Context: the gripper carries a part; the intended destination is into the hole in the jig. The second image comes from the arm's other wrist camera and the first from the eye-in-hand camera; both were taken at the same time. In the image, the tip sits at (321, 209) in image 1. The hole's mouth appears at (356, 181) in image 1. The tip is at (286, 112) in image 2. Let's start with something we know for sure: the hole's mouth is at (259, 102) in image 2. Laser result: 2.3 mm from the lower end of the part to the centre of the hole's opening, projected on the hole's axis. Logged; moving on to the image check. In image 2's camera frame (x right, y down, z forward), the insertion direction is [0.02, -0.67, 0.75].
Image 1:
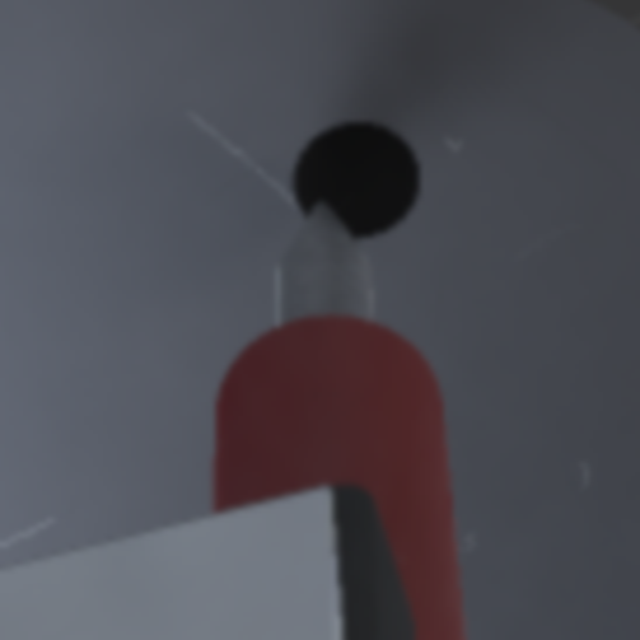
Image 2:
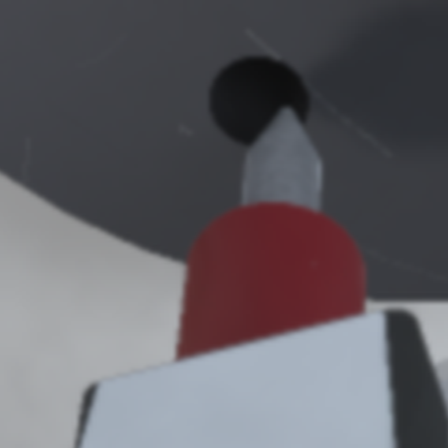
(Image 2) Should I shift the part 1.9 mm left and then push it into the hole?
Yes. It's already straight, so go ahead.
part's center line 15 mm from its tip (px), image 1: (326, 353)
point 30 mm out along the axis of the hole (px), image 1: (375, 486)
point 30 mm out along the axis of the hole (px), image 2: (237, 351)
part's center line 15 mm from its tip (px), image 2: (278, 229)
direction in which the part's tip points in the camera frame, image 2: [0.01, -0.67, 0.75]
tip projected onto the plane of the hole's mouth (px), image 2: (287, 96)
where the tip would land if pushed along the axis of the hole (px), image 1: (320, 189)
